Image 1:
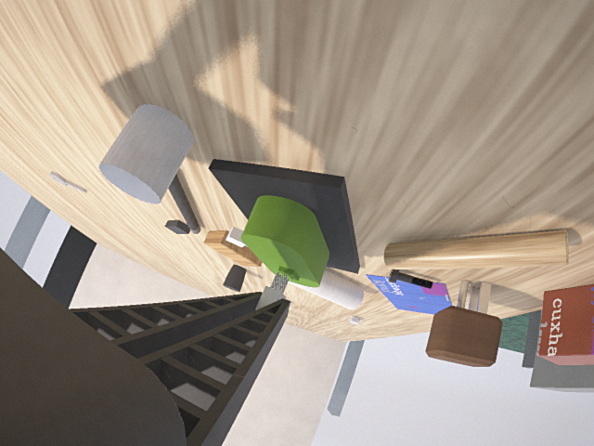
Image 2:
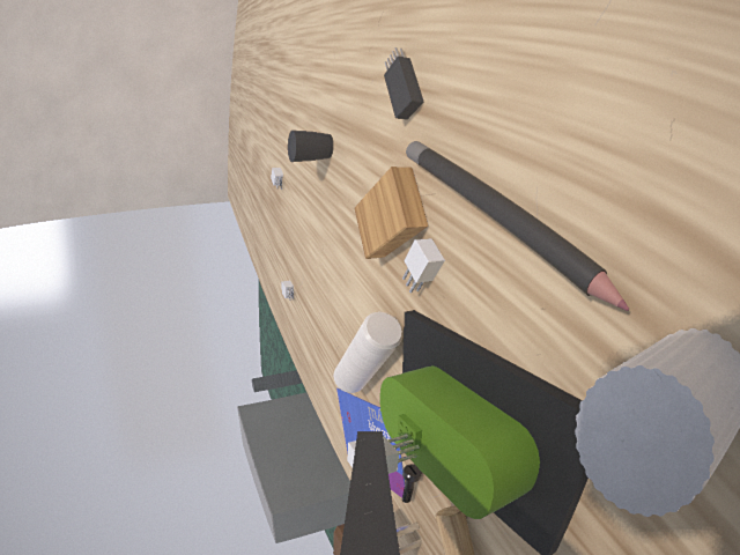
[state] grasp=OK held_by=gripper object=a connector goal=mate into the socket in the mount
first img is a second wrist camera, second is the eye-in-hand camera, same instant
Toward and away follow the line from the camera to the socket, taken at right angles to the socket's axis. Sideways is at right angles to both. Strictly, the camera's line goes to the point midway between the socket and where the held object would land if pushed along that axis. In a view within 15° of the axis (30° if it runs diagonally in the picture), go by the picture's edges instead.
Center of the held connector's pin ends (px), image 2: x=411, y=445
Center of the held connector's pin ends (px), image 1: x=283, y=275
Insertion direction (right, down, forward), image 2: [0.89, -0.11, 0.43]
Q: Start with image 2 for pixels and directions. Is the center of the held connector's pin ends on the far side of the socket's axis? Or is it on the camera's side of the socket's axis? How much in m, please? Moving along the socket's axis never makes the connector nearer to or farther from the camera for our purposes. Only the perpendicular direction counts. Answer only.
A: Camera's side, 0.0053 m
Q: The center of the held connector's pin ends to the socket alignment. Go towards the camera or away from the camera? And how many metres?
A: Away, 0.0053 m
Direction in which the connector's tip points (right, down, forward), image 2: [0.89, -0.07, 0.46]
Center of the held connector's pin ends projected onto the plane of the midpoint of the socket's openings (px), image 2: x=416, y=443
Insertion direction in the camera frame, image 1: [0.32, -0.87, 0.37]
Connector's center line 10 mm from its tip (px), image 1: x=275, y=293
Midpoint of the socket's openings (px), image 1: x=288, y=276
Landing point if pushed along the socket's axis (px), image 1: x=284, y=271
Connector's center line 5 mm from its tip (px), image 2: x=399, y=449
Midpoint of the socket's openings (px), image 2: x=406, y=433
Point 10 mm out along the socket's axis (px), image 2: x=381, y=441
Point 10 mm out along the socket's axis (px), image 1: x=281, y=294
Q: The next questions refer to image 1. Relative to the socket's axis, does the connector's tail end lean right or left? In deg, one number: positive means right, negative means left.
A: -3
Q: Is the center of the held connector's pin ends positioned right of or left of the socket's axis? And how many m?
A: Left, 0.0026 m
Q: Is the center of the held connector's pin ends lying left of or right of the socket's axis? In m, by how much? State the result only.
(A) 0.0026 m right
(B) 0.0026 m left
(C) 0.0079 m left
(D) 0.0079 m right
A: B
